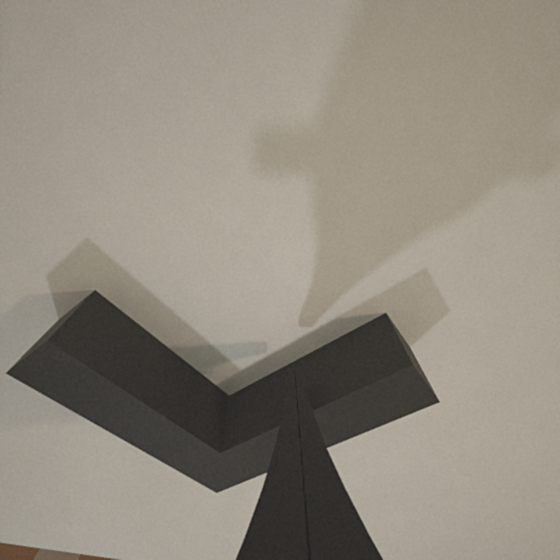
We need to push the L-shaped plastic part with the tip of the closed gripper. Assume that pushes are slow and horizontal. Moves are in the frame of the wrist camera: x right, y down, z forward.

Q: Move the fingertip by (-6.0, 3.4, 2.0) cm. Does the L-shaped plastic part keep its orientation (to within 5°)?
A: Yes

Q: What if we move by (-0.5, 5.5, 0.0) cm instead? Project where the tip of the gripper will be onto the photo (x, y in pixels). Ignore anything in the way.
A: (282, 495)
